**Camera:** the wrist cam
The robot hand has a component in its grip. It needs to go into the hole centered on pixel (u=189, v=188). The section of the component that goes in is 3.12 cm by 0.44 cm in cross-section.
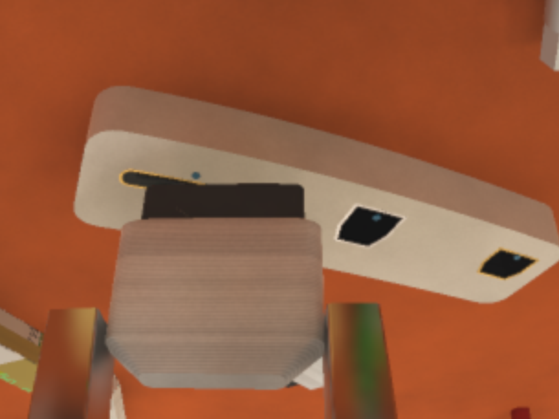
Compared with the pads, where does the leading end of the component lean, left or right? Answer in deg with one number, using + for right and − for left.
1

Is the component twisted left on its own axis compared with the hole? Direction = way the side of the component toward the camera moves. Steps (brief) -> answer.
Across its leading end, its midline runs from (146, 191) to (303, 190)
Matched to the hole, that would run from (147, 172) to (296, 207)
So it's rolled about 22° left
So: yes

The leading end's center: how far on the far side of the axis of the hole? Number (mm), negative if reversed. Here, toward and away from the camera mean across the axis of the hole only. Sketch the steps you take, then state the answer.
Leading end at (224, 189), hole at (189, 188)
Gap along the axis ≈ 14.1 mm
Pushed straight in, it lands at (225, 137)
Its miss has a component of 52.8 px towards the camera
Scale that way ≈ 2.9 px/mm
Offset = 52.8 / 2.9 = 18.2 mm
So: -18.2

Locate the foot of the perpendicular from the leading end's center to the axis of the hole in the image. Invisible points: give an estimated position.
(186, 239)

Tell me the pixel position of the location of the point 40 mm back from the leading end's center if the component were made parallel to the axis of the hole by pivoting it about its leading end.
(218, 380)
